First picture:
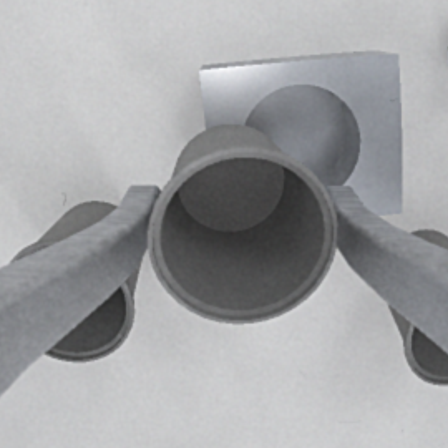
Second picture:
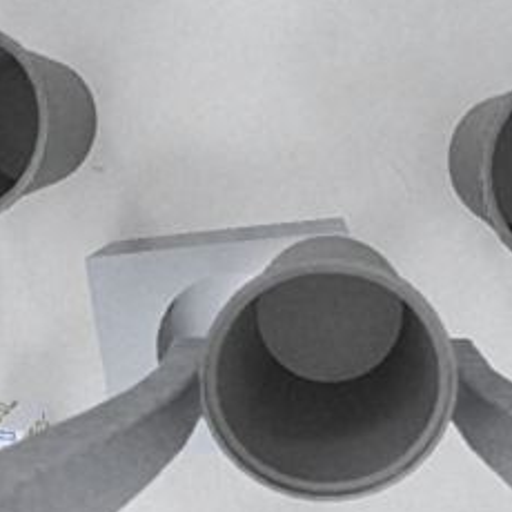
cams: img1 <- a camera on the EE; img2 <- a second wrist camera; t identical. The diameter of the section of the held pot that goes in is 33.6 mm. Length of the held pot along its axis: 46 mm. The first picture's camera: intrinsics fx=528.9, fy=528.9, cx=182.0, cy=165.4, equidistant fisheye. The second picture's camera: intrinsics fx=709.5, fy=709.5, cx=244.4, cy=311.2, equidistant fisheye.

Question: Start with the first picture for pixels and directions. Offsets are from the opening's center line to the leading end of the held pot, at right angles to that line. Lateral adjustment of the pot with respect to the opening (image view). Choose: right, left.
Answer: Right

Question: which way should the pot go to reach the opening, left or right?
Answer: right

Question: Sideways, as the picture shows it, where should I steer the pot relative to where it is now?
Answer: Further right

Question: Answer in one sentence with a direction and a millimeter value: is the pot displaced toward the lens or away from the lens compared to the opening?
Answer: It is displaced 3 mm away from the lens.

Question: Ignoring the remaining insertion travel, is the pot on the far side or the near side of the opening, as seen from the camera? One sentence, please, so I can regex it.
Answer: It is on the far side.

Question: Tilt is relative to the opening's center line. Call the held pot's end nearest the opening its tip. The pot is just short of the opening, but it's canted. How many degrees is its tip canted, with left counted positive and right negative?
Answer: +2.6°

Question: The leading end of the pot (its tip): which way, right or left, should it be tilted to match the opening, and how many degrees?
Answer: Right, 2.6°

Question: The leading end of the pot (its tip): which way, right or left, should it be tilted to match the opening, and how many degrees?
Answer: Right, 2.6°
